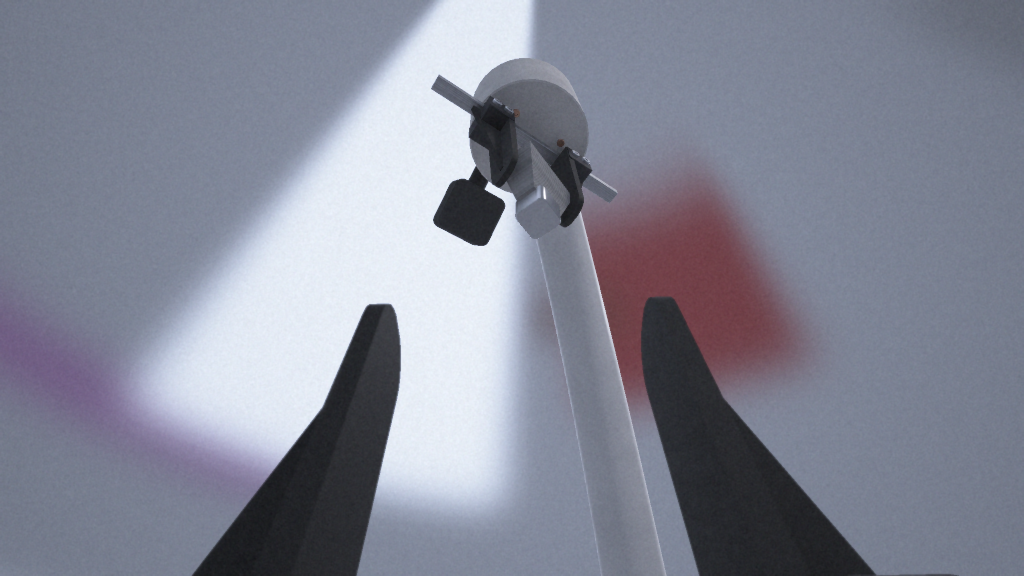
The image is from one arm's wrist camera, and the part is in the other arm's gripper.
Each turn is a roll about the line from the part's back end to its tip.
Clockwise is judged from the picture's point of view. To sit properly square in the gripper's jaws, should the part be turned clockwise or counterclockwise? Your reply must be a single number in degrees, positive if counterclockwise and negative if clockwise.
19
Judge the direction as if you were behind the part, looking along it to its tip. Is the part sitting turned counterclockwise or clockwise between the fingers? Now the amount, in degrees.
Counterclockwise, 19 degrees
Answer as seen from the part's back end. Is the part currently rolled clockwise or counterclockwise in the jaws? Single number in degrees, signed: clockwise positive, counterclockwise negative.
-19
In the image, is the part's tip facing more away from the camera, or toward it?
Toward
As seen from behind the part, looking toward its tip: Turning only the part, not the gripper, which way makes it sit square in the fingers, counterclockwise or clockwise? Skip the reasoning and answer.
Clockwise
